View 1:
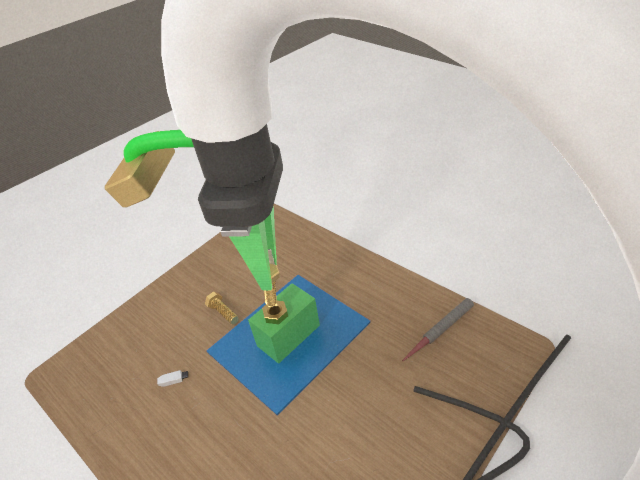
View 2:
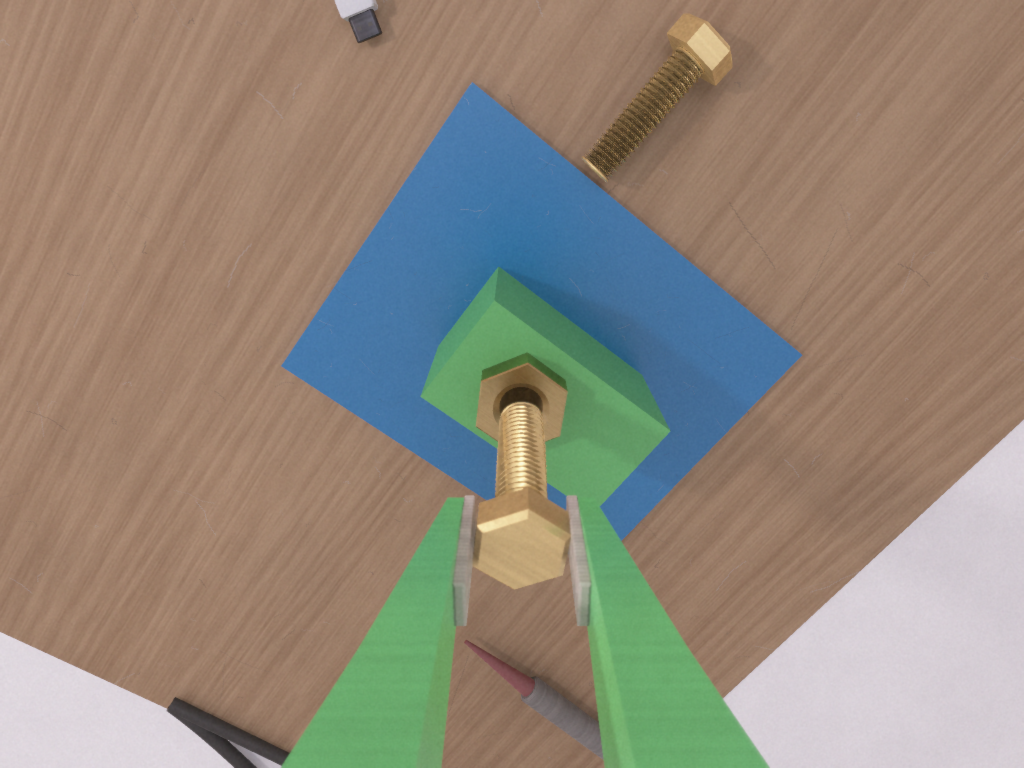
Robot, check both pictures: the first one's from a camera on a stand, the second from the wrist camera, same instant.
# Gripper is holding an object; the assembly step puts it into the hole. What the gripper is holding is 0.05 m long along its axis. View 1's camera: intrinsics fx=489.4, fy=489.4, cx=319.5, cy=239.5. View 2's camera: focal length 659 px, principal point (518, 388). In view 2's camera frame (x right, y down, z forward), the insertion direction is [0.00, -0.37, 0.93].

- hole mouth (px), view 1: (274, 309)
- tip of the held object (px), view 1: (270, 302)
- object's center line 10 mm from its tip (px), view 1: (270, 296)
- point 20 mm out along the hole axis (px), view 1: (271, 296)
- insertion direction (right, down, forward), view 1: [0.11, 0.73, 0.68]
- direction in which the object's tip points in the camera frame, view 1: [-0.02, 0.72, 0.70]
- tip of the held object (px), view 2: (521, 419)
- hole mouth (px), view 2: (521, 409)
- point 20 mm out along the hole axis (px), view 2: (521, 441)
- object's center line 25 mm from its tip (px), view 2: (521, 477)
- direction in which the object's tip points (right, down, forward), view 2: [0.01, -0.49, 0.87]
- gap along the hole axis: 10.8 mm
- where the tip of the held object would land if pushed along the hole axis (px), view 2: (521, 403)
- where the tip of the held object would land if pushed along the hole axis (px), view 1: (272, 309)
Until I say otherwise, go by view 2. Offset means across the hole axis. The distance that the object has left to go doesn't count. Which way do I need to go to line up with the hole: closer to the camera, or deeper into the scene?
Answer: Deeper into the scene.
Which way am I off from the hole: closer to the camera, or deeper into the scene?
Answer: Closer to the camera.
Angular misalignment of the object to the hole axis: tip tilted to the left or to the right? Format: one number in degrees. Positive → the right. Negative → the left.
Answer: +1
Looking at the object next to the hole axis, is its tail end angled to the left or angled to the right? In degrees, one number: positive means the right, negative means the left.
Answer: -1
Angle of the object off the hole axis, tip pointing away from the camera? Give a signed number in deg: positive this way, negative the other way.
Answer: -8
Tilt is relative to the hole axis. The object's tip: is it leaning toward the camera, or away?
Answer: toward
